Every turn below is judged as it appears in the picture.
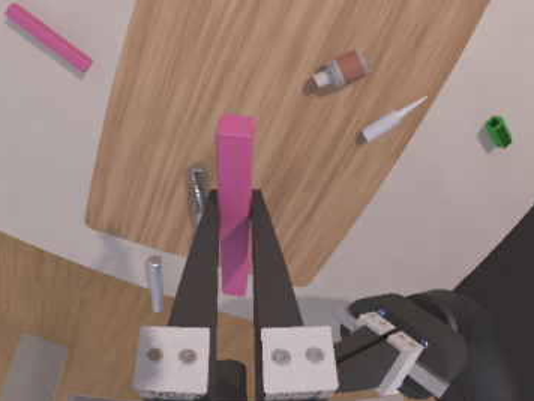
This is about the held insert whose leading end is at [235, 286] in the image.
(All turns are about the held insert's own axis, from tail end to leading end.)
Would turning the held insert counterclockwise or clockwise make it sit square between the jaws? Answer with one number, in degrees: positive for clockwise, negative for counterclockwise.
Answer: -9.1
